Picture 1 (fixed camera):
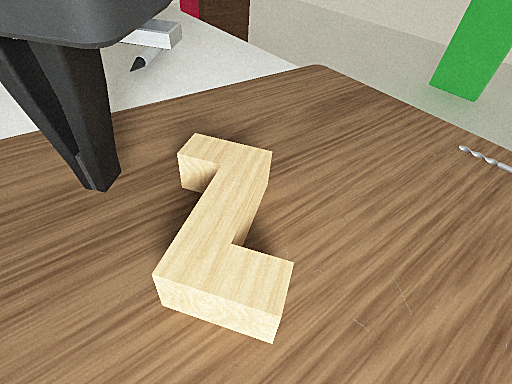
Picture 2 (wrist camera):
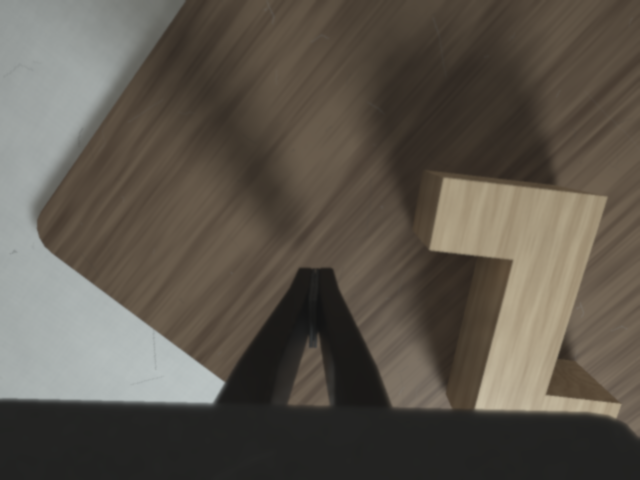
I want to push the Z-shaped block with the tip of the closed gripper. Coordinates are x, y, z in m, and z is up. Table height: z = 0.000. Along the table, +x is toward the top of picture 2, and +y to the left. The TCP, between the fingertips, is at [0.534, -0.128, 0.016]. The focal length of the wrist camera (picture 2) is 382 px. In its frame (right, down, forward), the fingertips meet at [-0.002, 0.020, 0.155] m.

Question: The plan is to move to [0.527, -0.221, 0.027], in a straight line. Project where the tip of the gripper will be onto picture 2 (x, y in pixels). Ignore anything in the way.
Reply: [563, 319]

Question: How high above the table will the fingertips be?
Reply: 0.027 m

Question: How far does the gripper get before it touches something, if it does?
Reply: About 0.060 m

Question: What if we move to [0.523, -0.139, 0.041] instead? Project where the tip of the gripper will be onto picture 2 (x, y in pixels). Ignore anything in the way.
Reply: [346, 344]

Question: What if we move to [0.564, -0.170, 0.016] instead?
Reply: [425, 216]

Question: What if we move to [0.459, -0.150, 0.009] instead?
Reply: [363, 430]
